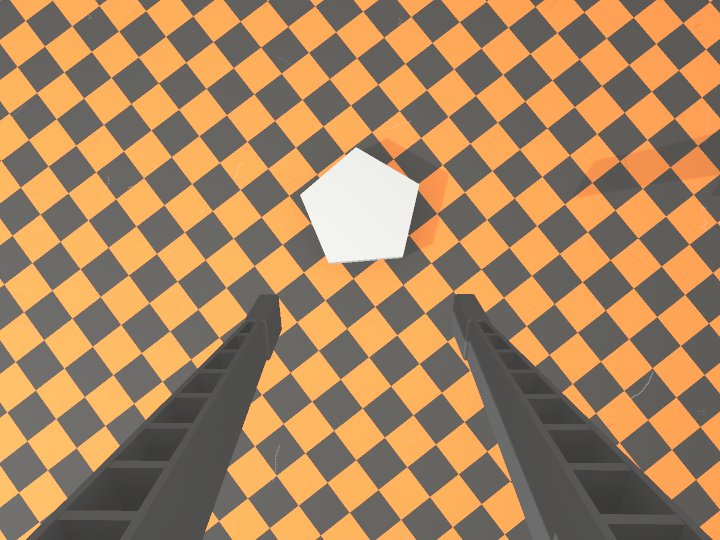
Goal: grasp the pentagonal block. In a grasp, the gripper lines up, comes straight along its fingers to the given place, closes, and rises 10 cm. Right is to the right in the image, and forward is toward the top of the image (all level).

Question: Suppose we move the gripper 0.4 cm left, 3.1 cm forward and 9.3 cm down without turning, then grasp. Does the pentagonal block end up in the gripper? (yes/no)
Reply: yes
